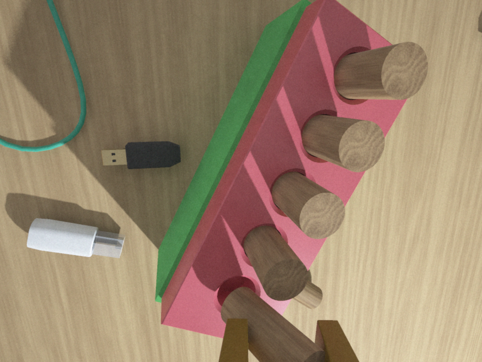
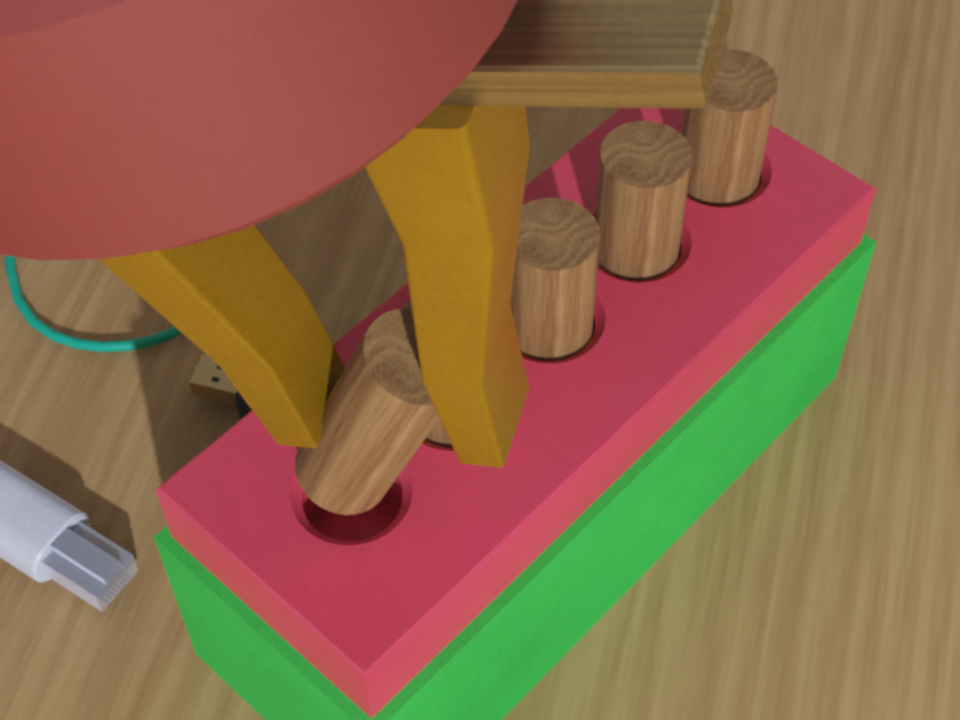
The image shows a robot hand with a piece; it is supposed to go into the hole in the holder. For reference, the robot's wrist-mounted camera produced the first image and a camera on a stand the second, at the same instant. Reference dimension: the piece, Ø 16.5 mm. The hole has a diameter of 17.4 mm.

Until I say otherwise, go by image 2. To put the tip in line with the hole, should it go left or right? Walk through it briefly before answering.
Tip at (342, 469), hole at (351, 491)
Gap along the axis ≈ 6.1 mm
Pushed straight in, it lands at (345, 488)
Its miss has a component of 5.9 px left
Scale that way ≈ 5.88 px/mm
Offset = 5.9 / 5.88 = 1.0 mm
Answer: Right

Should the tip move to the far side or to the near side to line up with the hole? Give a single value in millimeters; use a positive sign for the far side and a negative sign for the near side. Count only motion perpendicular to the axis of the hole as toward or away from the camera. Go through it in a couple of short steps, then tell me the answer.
Image 2: tip at (342, 469), hole at (351, 491)
Image 1: tip at (237, 305), hole at (237, 296)
Let g be the gap along the axis, d the offset away from image 2's camera, and s the offset to the right in image 2
s ≈ -1.0 mm
In image 2 it looks 3.8 mm out along the axis: 0.52 g + 0.85 d = 3.8
In image 1 it looks 3.5 mm out along the axis: 0.64 g - 0.75 d - 0.13 s = 3.5
Solving: g = 6.1 mm, d = 0.7 mm
Answer: -0.7

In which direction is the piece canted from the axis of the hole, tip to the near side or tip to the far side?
Far side

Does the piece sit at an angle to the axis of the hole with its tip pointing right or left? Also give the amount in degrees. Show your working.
Tip at (342, 469)
30 mm back along its center line: (397, 385)
If it were straight, that would be at (326, 365)
The difference has a component of 67.7 px right
At about 6.57 px/mm, that's 67.7 / 6.57 = 10.3 mm
Its back end leans asin(10.3 / 30) = 20° that way, so its tip points left
Answer: 20° left
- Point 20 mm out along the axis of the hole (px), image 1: (249, 331)
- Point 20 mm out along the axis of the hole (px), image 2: (342, 426)
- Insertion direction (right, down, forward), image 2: [0.01, 0.59, 0.81]
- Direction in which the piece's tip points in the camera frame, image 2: [-0.35, 0.49, 0.80]
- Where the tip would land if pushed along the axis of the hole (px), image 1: (234, 296)

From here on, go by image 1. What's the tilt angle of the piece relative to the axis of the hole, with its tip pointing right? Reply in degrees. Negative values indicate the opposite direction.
-21

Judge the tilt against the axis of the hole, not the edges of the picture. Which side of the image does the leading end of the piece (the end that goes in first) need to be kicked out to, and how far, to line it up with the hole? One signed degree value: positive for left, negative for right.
-21°
